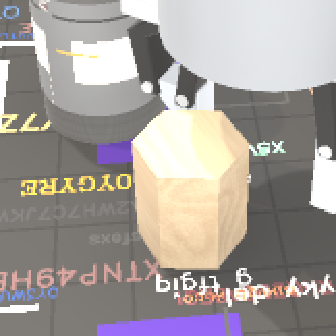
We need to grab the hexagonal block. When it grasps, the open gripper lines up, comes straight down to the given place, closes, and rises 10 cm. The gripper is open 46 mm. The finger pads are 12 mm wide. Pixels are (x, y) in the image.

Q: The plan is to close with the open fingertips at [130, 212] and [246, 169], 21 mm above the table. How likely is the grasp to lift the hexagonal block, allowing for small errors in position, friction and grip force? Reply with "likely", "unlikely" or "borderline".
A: likely
